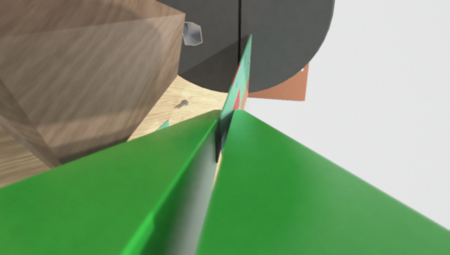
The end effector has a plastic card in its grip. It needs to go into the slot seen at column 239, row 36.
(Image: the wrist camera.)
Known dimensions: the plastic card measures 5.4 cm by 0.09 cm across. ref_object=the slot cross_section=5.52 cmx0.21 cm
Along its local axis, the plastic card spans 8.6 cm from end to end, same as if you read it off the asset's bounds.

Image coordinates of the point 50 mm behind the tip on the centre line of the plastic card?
(235, 109)

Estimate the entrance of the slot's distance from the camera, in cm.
18.2 cm

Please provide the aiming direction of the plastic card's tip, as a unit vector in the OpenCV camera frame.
[0.25, -0.72, 0.65]

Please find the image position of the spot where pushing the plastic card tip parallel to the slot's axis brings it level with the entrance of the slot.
(249, 62)

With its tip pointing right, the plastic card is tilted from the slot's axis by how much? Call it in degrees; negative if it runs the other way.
+7

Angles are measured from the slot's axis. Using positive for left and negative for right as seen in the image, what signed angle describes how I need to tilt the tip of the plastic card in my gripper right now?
7°

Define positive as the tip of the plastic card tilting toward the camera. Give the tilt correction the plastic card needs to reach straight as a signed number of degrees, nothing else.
7

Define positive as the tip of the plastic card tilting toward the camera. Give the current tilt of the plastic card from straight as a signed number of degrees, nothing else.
-7

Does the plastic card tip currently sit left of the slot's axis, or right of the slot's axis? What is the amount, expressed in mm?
right, 10.8 mm

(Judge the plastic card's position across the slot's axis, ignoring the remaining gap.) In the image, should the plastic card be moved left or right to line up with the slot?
Left

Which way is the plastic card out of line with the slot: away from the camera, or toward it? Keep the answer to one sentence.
It is out of line away from the camera.

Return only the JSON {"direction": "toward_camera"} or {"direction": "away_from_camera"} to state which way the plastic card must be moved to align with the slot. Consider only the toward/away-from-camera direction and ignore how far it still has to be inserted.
{"direction": "toward_camera"}

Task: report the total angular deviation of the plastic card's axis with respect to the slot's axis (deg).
9 degrees
